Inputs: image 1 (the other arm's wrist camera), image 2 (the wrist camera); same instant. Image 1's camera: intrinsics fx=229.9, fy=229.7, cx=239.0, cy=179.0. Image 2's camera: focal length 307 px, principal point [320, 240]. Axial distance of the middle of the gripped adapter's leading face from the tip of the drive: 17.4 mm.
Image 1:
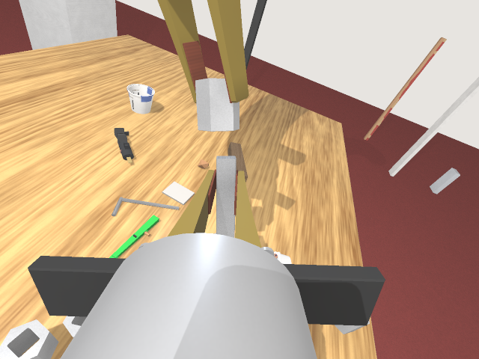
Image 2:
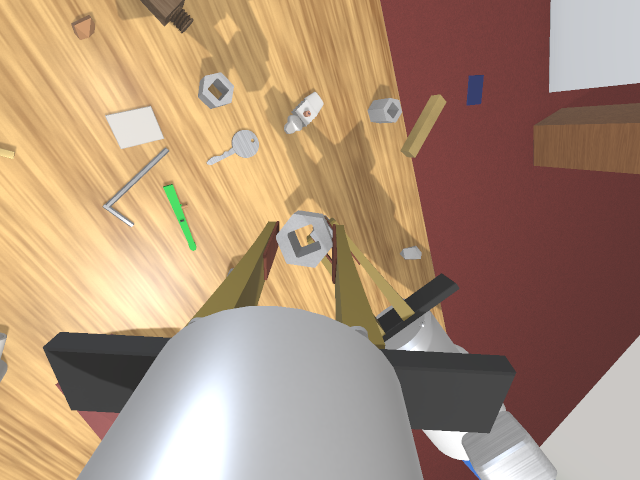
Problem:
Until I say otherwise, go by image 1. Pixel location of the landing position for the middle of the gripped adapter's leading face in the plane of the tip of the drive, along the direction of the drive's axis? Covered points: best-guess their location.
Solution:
[219, 155]
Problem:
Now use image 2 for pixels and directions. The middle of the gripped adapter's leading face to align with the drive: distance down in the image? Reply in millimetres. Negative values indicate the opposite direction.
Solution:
3.2
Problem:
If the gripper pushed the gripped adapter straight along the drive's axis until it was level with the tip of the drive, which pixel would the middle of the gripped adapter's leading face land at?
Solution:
[309, 230]
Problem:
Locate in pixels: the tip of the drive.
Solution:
[323, 235]
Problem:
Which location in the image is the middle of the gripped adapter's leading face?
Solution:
[307, 232]
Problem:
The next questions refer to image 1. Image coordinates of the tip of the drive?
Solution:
[226, 157]
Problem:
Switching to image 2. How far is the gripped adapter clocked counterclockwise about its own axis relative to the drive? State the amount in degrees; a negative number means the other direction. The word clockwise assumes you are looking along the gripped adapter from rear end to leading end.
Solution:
-19
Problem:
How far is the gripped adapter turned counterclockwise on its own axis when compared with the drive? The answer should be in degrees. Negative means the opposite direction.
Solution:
-19
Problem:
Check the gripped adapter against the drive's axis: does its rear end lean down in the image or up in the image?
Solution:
Down
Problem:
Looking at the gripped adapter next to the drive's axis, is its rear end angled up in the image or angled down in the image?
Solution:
Down
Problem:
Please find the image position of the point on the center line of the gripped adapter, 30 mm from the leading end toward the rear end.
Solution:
[304, 241]
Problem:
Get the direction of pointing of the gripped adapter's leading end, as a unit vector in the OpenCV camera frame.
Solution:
[0.01, -0.15, 0.99]
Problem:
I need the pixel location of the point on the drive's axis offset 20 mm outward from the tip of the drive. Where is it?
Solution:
[323, 238]
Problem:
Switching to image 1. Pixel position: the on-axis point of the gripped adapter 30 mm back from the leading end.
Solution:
[217, 81]
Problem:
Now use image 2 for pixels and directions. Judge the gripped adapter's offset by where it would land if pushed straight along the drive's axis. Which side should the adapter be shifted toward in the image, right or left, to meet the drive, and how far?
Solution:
Right, 9.1 mm
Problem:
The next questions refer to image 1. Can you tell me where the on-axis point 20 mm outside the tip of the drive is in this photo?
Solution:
[226, 126]
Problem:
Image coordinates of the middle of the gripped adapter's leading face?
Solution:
[219, 129]
